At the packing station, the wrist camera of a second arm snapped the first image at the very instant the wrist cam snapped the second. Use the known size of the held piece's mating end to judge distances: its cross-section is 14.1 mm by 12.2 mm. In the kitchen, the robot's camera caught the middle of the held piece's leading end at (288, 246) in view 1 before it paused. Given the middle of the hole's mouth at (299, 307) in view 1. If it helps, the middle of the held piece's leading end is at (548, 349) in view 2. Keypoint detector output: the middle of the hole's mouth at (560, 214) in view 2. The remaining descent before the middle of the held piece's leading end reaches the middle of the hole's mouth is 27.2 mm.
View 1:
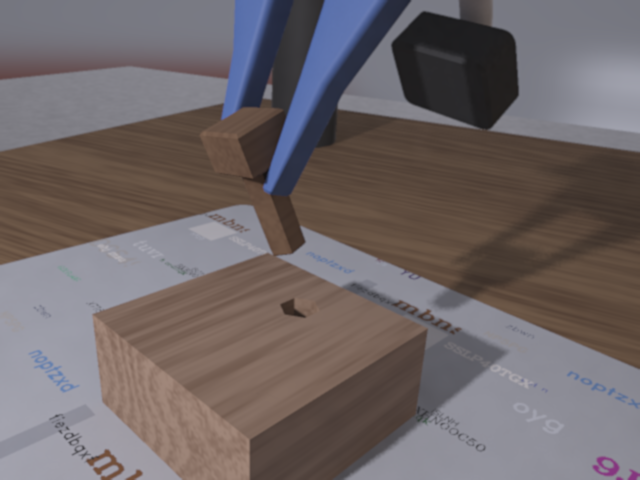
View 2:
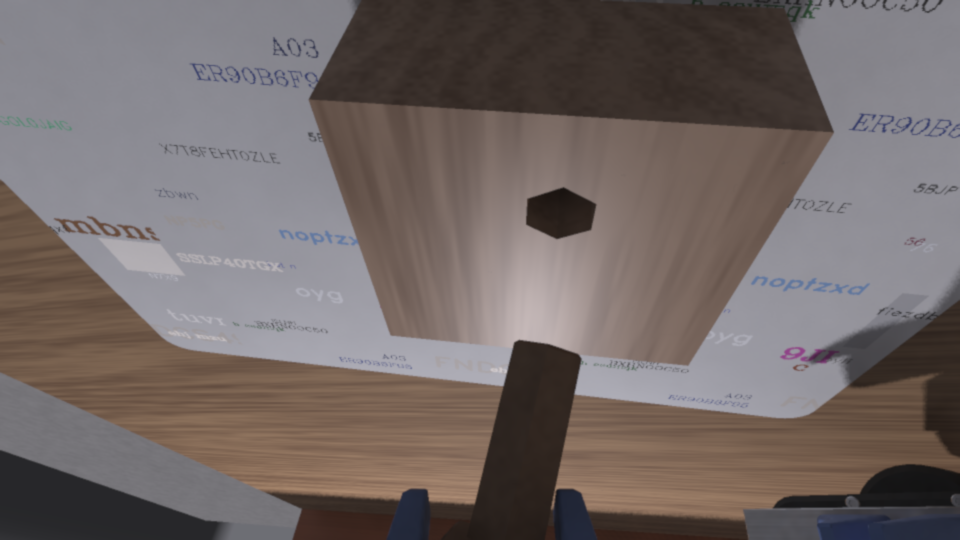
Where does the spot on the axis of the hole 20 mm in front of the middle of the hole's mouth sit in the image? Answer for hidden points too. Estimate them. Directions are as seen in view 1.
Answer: (301, 259)
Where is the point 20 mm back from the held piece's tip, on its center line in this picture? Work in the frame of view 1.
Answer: (269, 197)
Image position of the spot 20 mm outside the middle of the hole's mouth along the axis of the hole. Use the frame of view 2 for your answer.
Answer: (554, 296)
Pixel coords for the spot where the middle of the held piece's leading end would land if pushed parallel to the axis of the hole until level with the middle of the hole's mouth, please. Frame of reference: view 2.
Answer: (555, 236)
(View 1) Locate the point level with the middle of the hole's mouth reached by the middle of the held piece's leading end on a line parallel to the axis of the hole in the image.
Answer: (285, 313)
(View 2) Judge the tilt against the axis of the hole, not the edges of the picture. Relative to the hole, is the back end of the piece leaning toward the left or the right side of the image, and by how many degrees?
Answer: Toward the left side, 9 degrees
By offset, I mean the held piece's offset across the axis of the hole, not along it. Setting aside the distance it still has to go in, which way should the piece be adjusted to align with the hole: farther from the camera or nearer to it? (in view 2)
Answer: Nearer
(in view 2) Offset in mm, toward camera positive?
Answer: -6.8 mm
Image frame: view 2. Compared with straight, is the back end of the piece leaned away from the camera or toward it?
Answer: Away from the camera
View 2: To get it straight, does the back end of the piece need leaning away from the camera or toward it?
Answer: Toward the camera
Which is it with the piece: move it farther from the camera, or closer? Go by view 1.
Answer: Move it farther from the camera, 4.6 mm.
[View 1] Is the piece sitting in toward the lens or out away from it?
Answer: in
